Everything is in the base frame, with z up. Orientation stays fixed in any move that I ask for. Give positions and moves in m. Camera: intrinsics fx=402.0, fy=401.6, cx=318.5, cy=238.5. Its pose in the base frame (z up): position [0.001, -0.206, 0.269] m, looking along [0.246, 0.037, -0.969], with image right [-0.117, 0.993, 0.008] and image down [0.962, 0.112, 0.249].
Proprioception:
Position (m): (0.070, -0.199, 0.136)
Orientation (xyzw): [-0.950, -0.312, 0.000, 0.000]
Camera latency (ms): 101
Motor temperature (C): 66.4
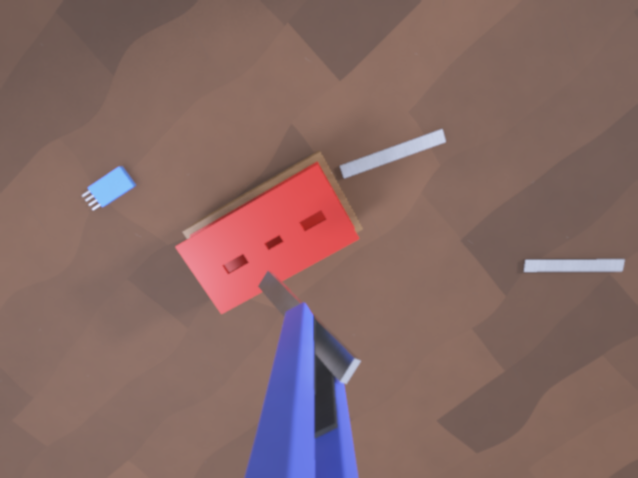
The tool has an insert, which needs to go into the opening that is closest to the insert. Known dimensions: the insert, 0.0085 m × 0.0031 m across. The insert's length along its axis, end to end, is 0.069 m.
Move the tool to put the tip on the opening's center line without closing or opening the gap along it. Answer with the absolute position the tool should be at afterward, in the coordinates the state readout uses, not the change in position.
(0.064, -0.200, 0.136)
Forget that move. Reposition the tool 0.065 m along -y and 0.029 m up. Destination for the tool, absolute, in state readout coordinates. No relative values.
(0.070, -0.264, 0.165)
